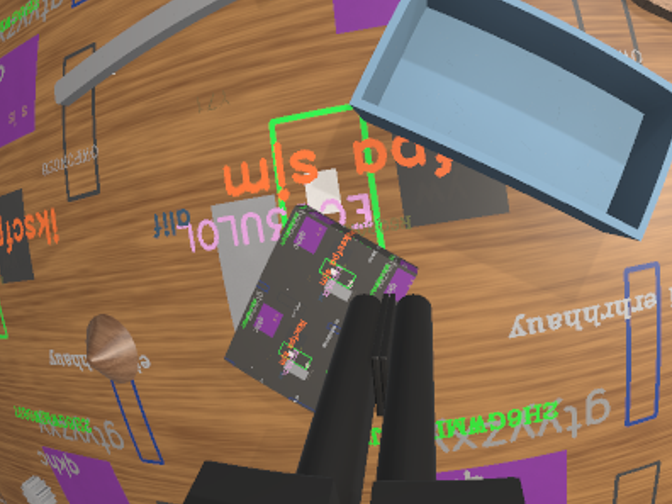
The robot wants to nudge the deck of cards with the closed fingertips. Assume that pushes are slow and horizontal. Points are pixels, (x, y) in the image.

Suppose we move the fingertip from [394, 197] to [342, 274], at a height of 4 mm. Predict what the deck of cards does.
It slides along with almost no turn.
